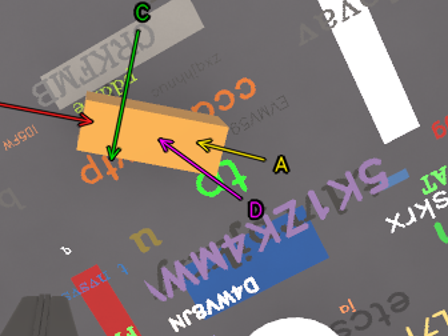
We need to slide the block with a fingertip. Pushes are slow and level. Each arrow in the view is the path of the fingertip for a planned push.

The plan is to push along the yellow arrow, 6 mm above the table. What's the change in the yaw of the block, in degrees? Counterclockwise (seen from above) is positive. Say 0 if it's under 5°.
0
